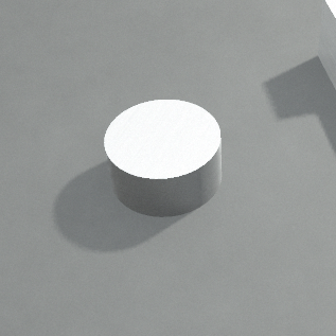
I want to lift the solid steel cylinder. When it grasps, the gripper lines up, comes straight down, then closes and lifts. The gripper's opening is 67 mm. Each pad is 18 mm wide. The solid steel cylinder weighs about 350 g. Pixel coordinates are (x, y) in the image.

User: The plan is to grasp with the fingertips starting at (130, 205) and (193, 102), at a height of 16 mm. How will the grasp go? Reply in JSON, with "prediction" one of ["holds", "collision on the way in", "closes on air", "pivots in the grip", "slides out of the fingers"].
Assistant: {"prediction": "holds"}
